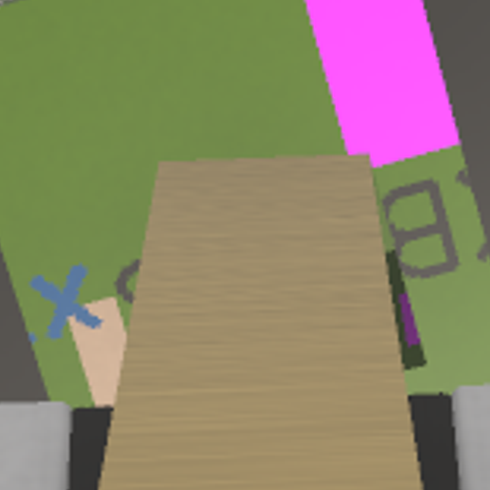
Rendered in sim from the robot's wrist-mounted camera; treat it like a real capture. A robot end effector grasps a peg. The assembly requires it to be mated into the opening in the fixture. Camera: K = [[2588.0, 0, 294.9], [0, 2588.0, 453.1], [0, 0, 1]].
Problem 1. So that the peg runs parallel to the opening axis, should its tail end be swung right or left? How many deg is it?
left, 1 deg
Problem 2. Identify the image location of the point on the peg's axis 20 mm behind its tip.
(267,350)
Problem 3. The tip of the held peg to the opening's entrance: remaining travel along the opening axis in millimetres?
Can't tell exactly when looking along the axis: probably 0 to 11 mm. A look from the side would help.
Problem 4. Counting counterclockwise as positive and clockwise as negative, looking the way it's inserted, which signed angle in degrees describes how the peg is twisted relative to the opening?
-14°
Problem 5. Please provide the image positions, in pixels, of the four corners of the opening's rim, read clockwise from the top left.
(149,212), (368,152), (427,364), (213,422)
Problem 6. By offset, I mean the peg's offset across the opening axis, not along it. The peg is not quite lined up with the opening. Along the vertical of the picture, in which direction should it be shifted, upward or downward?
Downward
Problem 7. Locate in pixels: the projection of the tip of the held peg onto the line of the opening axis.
(289,302)
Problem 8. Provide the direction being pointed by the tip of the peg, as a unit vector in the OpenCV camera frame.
[-0.01, -0.33, 0.94]
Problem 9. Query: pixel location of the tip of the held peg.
(268,259)
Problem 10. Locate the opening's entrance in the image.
(289,289)
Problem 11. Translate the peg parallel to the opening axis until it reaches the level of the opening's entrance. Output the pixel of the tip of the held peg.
(268,247)
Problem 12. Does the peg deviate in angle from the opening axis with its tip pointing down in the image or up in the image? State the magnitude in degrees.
up, 3 deg
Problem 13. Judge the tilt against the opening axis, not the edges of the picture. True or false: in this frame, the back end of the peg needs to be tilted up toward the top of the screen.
True
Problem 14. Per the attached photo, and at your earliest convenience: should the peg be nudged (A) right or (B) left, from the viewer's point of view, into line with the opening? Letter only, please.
A
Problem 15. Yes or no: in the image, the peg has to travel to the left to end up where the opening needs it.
No
